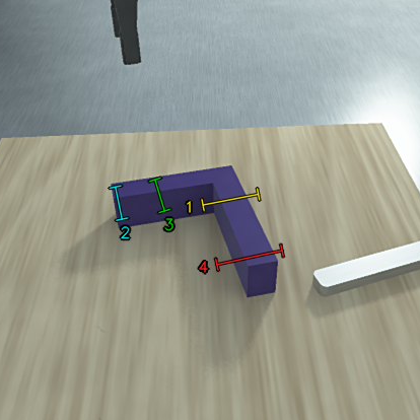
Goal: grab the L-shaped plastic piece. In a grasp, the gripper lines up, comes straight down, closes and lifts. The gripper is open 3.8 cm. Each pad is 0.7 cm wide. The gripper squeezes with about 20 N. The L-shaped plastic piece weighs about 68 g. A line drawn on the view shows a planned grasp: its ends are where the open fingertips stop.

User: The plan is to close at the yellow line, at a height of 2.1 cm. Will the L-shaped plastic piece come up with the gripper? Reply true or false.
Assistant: true
